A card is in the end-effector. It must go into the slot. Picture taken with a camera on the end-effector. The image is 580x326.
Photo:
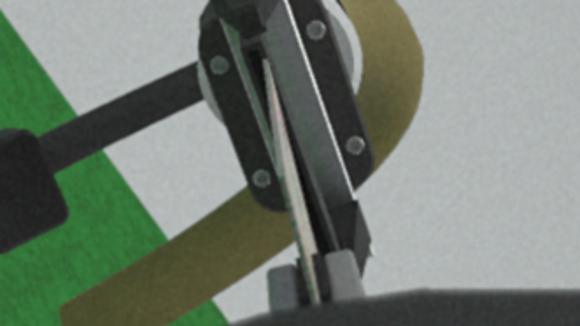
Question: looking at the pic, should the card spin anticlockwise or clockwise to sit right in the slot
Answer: anticlockwise
